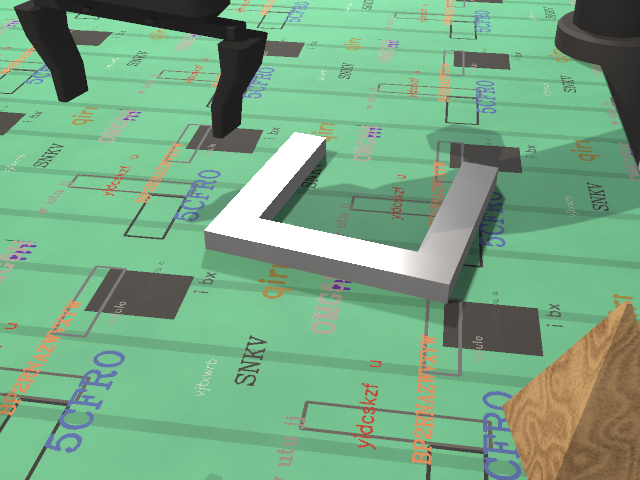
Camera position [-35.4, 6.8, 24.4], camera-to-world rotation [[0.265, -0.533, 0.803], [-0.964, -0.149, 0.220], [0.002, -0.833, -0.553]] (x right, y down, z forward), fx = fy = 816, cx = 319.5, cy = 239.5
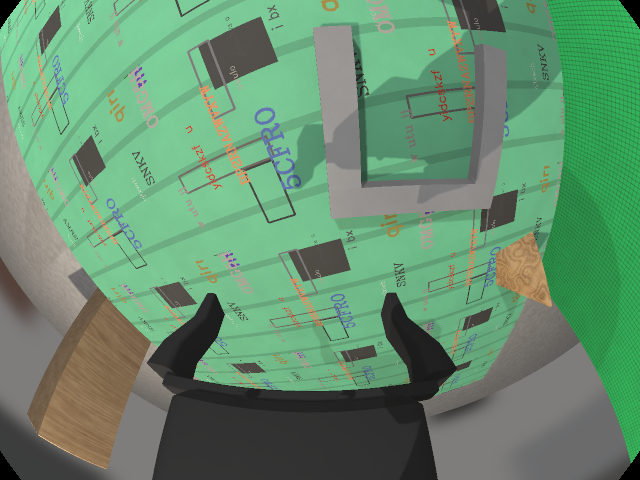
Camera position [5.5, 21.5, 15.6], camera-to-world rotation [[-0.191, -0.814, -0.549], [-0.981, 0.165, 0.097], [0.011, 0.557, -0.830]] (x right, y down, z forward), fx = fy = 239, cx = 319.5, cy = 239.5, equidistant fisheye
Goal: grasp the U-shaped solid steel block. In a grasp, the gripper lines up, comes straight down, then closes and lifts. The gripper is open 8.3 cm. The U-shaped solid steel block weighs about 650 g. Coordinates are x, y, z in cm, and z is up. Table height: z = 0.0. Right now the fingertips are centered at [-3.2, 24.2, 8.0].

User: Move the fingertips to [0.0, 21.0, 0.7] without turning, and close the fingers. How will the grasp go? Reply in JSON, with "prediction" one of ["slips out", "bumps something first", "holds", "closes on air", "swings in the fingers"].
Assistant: {"prediction": "bumps something first"}
